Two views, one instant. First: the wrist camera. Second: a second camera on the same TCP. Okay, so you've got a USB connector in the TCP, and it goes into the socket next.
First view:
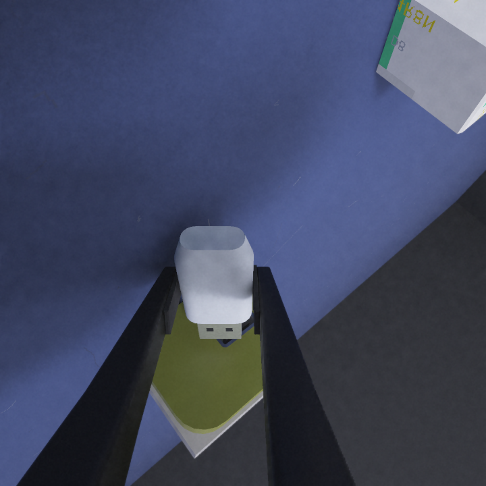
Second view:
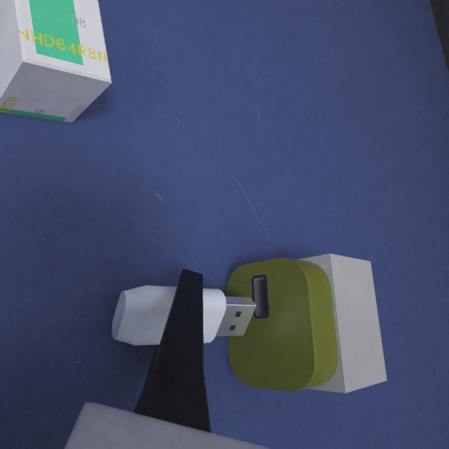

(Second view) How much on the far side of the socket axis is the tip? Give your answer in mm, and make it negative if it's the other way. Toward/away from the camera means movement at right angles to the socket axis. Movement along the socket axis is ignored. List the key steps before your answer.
The second view: tip at (247, 316), socket at (260, 296)
The first view: tip at (220, 332), socket at (235, 326)
Let g be the gap along the axis, d the offset away from the second view's camera, and s the offset downward in the second view
s ≈ 6.5 mm
In the second view it looks 4.0 mm out along the axis: 0.65 g + 0.76 d - 0.03 s = 4.0
In the first view it looks -3.6 mm across the axis (right is positive): -0.79 d - 0.61 s = -3.6
Solving: g = 7.0 mm, d = -0.5 mm
So: -0.5

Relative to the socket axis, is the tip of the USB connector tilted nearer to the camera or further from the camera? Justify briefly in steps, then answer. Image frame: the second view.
If it were straight, the USB connector would be seen about 43° from end-on
It's seen about 55° from end-on
Its tail end leans 55 - 43 = 12° further from the camera, so its tip points nearer to the camera
So: Nearer

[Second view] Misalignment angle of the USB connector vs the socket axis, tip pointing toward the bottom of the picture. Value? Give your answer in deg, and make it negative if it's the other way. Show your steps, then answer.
Tip at (247, 316)
30 mm back along its center line: (159, 315)
If it were straight, that would be at (170, 317)
The difference has a component of 1.4 px toward the top of the picture
At about 3.76 px/mm, that's 1.4 / 3.76 = 0.4 mm
Its tail end leans asin(0.4 / 30) = 1° that way, so its tip points toward the bottom of the picture
So: 1

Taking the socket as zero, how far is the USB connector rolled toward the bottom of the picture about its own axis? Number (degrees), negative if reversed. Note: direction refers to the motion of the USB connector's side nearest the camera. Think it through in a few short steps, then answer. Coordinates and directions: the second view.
Across its tip, its midline runs from (240, 331) to (253, 301)
Matched to the socket, that would run from (247, 335) to (246, 297)
So it's rolled about 40° toward the bottom of the picture
So: 40

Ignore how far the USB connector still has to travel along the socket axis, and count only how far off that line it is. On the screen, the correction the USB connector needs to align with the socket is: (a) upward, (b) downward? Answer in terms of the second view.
(a) upward

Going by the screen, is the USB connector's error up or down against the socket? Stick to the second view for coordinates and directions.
The error is down on the screen.
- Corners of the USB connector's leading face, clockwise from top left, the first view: (200, 325), (241, 325), (241, 339), (199, 339)
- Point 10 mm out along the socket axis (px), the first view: (239, 315)
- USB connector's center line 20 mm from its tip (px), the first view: (217, 294)
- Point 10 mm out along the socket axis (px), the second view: (239, 295)
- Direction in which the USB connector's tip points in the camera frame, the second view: [0.85, 0.13, 0.51]
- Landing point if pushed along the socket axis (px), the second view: (261, 316)
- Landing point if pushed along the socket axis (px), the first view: (219, 339)

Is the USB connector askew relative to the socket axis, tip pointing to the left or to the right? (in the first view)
Right

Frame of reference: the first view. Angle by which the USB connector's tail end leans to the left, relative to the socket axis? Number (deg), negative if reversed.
9

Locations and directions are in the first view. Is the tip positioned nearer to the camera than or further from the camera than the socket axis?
Nearer
